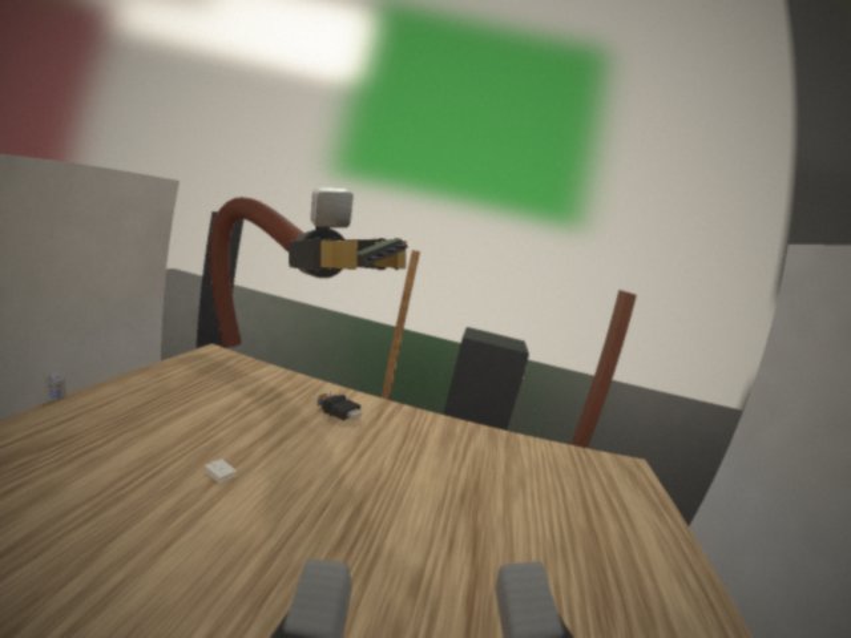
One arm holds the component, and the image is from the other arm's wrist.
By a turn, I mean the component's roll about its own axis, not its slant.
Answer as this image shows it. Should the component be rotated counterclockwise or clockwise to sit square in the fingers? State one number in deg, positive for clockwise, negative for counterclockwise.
+21
